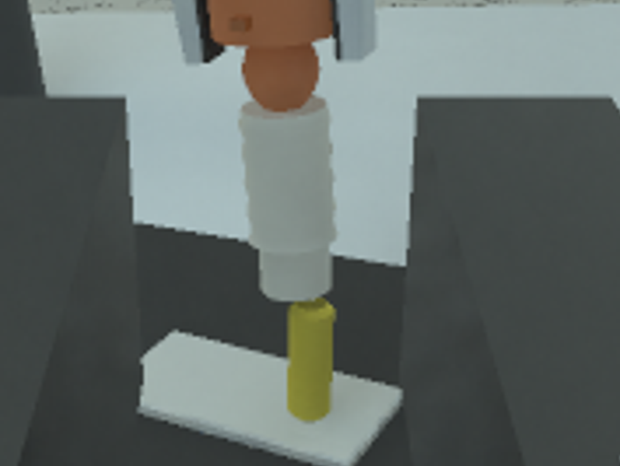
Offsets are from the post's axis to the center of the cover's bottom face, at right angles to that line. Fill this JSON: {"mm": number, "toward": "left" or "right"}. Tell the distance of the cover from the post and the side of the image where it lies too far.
{"mm": 3, "toward": "left"}
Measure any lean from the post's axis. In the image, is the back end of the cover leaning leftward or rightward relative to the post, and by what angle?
Leftward, 4.4°
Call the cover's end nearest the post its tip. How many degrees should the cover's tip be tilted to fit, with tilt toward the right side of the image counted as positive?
-4.4°
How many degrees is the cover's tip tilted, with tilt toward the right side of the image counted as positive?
4.4°
